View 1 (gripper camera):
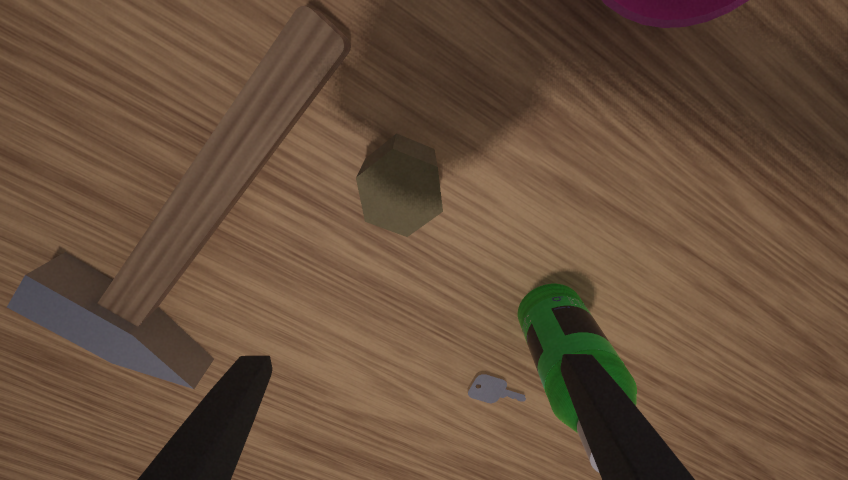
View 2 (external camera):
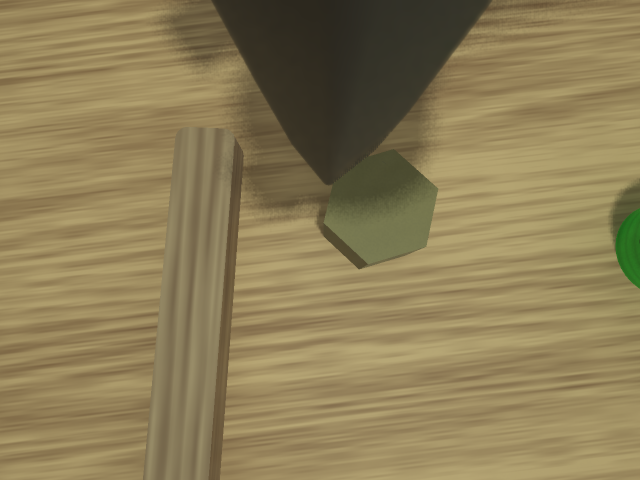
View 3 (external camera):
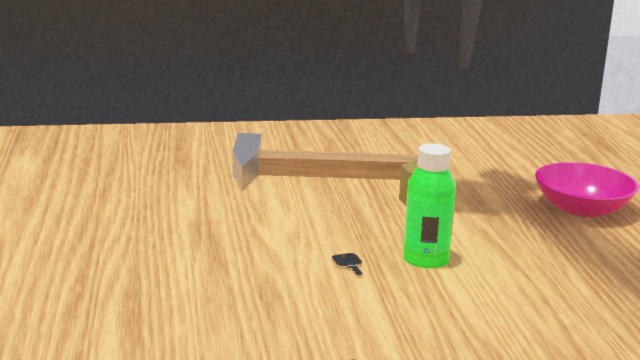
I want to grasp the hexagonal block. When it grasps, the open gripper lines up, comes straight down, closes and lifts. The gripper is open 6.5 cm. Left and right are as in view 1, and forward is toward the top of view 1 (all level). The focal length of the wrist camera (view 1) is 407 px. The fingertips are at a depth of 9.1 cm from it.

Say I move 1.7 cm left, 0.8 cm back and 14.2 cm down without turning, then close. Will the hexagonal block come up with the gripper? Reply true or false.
true
